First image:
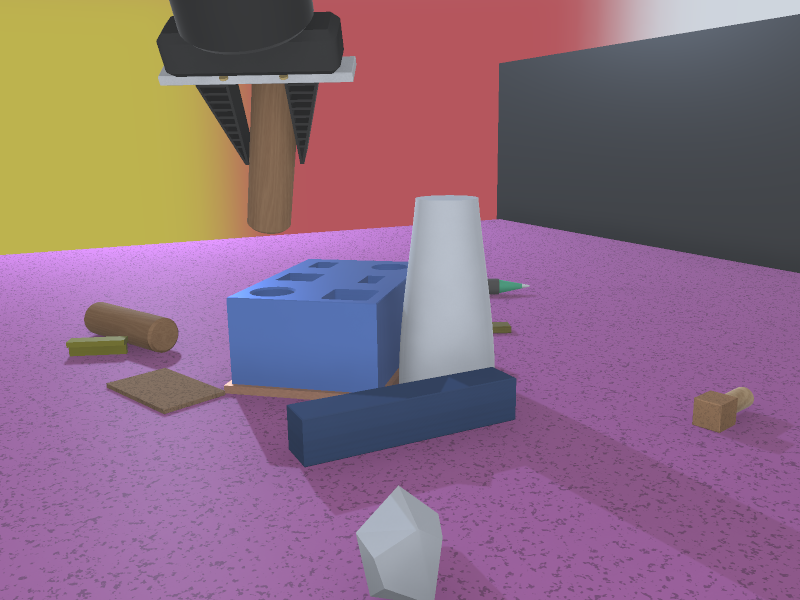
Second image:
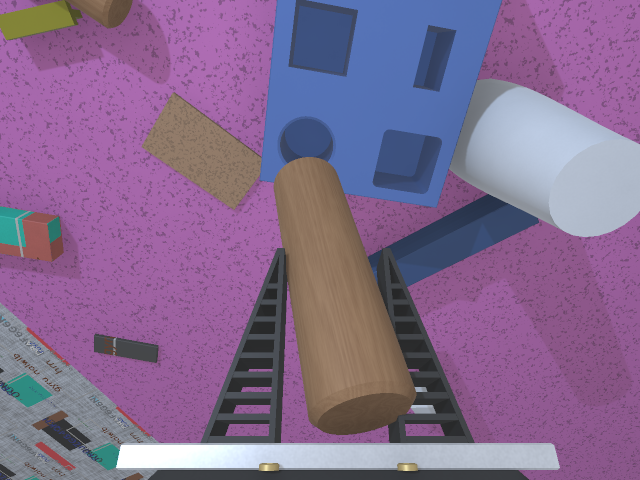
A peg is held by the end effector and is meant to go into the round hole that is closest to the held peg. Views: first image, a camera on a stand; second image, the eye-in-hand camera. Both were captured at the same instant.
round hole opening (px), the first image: (273, 291)
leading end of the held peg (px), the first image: (268, 225)
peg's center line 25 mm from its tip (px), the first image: (270, 190)
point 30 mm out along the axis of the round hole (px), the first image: (270, 247)
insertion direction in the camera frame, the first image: [0.01, 0.97, 0.22]
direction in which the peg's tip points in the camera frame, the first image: [-0.14, 0.84, 0.52]
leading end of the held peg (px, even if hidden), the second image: (305, 182)
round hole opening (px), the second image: (306, 146)
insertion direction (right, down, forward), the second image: [0.00, -0.44, 0.90]
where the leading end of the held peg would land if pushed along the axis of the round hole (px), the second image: (308, 156)
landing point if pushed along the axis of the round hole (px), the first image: (272, 293)

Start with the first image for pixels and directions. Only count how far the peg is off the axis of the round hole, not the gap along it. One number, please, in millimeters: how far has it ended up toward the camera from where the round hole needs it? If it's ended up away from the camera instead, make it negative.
+5.4 mm

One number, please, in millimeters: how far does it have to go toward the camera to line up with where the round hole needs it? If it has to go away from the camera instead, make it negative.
-5.4 mm

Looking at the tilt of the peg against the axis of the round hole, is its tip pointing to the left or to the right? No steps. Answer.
left

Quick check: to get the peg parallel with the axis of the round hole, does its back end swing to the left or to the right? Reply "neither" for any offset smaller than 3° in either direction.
left

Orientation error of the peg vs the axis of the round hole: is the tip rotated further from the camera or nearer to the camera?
further

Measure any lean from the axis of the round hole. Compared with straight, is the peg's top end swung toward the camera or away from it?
The top end is swung toward the camera.

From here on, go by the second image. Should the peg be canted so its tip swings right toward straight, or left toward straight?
Right

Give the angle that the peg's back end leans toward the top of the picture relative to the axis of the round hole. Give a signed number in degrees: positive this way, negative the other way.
-18

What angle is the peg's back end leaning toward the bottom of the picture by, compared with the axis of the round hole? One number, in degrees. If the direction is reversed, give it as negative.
+18
